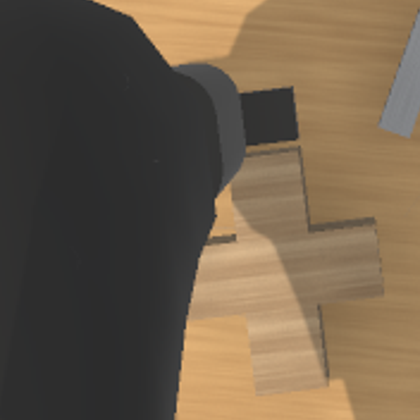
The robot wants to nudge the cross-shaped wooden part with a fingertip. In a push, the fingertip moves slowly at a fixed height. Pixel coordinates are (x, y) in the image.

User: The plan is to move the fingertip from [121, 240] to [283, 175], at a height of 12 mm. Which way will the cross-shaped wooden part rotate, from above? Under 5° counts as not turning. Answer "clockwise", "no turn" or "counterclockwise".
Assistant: clockwise
